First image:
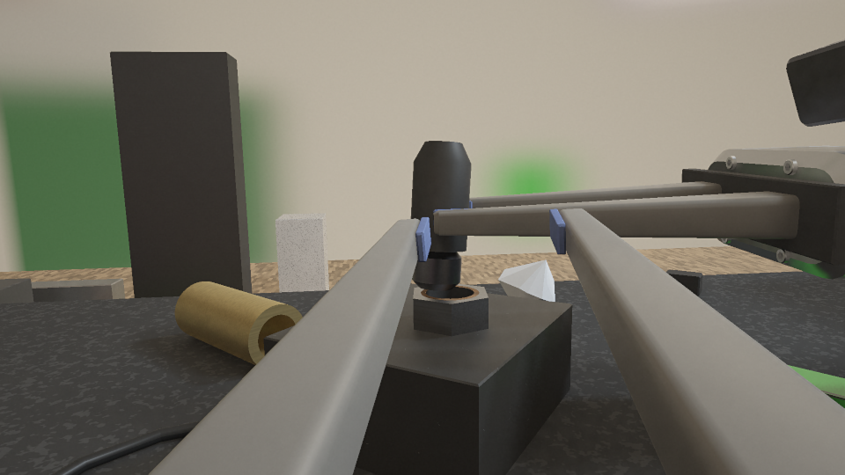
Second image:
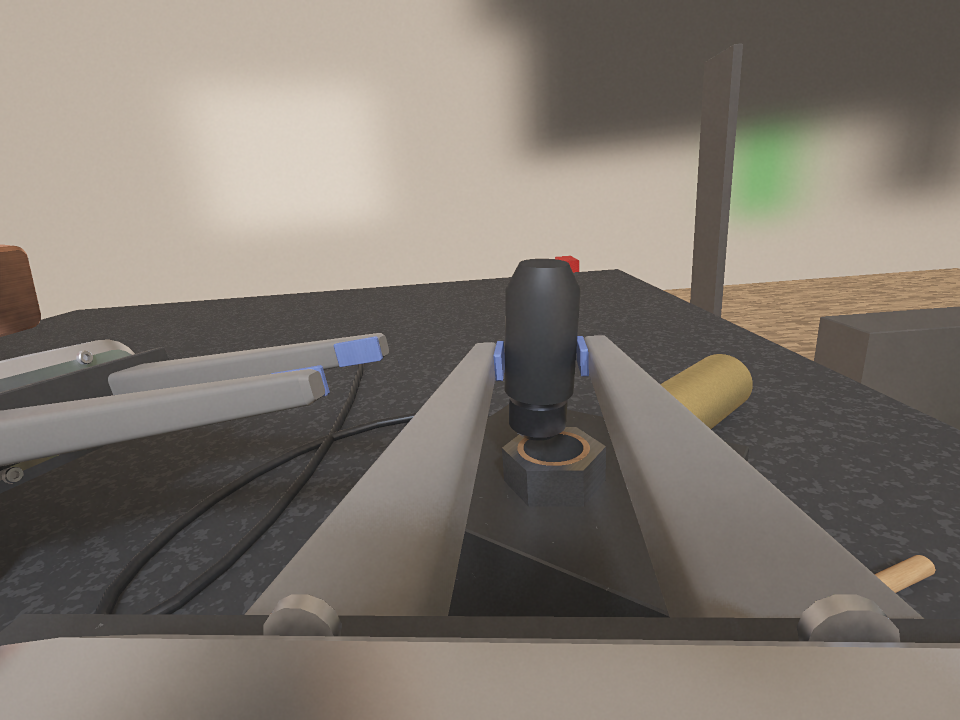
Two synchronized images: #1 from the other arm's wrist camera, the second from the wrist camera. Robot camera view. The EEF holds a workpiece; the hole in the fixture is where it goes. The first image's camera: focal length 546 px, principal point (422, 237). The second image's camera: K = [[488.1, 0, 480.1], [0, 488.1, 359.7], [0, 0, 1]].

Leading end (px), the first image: (435, 287)
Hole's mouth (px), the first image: (449, 292)
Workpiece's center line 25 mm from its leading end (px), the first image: (439, 218)
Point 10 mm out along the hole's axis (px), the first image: (449, 265)
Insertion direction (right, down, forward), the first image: [0.02, 0.99, 0.16]
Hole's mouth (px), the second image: (553, 447)
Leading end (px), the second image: (537, 430)
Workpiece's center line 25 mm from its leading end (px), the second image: (540, 354)
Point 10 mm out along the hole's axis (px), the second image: (552, 416)
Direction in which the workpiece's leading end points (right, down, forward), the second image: [0.01, 0.93, 0.38]
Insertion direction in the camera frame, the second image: [0.07, 0.95, 0.31]
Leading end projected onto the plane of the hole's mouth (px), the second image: (537, 439)
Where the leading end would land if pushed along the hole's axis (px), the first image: (435, 296)
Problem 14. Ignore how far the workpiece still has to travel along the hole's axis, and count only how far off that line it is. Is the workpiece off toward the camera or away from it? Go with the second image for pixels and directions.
away
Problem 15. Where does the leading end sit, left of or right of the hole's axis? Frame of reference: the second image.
Left
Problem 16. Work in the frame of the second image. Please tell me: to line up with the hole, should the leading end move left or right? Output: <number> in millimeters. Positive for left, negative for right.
-4.7
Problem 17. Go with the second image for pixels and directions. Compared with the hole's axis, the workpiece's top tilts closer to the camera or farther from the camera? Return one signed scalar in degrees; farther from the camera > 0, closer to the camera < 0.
-4
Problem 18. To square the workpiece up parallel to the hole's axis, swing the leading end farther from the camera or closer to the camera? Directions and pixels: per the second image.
Closer
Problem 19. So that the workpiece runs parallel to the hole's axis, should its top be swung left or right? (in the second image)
Left
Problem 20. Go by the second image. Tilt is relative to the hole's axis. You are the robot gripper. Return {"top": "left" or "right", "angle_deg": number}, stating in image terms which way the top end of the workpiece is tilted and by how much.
{"top": "right", "angle_deg": 4}
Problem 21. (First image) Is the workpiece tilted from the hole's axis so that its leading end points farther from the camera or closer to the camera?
Closer
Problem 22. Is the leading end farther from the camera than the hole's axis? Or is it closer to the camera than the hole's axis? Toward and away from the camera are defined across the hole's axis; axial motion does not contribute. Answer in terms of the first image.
Closer
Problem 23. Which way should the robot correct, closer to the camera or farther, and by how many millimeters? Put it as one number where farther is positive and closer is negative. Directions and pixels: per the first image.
+4.8 mm
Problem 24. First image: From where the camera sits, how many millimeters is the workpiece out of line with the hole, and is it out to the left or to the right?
5.1 mm, to the left
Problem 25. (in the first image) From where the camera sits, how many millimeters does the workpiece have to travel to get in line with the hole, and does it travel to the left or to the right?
5.1 mm, to the right
